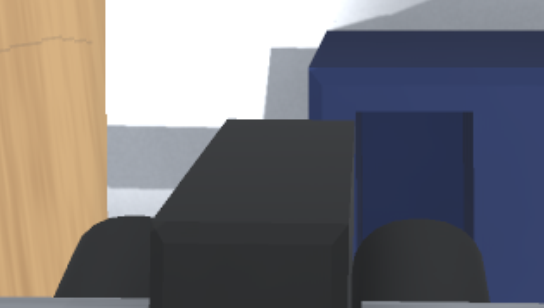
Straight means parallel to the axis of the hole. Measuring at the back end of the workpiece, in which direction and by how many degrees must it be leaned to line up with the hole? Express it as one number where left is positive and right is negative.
+2°
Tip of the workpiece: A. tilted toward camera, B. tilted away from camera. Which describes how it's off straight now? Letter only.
B
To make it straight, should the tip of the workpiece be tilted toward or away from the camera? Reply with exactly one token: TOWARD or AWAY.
TOWARD
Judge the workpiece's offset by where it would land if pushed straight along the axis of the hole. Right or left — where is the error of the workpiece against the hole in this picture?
Left
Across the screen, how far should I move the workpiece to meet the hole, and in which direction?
15 mm to the right
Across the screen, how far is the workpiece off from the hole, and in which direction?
15 mm to the left
